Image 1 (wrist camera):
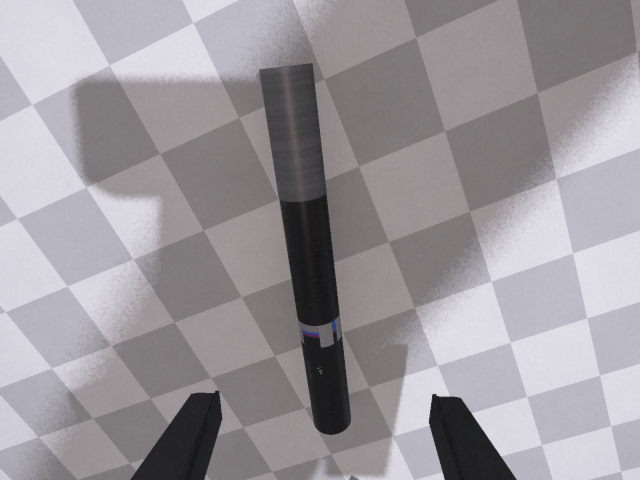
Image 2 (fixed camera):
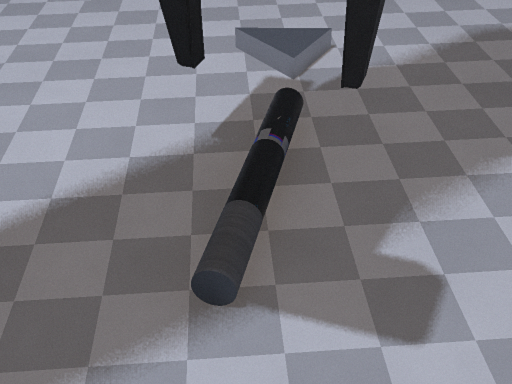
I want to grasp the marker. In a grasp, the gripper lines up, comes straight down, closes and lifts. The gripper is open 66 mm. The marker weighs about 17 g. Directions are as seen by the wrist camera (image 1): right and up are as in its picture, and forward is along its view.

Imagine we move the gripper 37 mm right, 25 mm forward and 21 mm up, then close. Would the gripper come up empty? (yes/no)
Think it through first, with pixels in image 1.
Open fingertips: (335, 322) and (512, 325)
Their height above the table: 10 mm
Way in: a finger hits the marker at (320, 343).
Answer: yes

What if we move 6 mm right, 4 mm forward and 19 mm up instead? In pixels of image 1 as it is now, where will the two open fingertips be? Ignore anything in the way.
(241, 341) and (445, 344)

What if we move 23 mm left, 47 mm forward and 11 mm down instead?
(193, 388) and (347, 390)

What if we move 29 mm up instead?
(221, 313) and (430, 316)

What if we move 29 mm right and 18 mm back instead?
(312, 429) and (555, 433)

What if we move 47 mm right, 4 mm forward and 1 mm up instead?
(367, 395) and (571, 398)

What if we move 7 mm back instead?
(215, 413) and (436, 417)

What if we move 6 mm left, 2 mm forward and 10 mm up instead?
(202, 369) and (408, 372)
